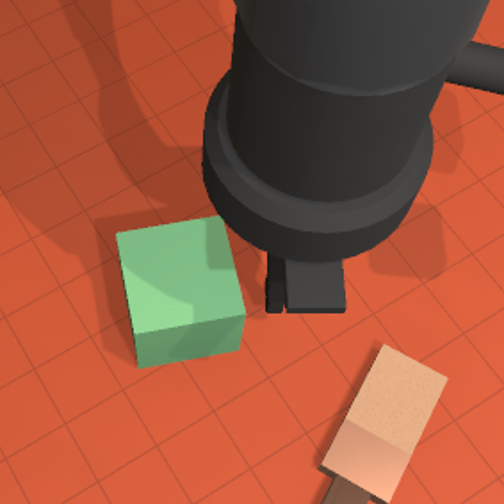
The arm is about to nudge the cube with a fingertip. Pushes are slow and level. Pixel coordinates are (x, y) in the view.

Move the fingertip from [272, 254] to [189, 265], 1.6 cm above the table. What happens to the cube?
It slides, and turns counterclockwise by about 15° (seen from above).
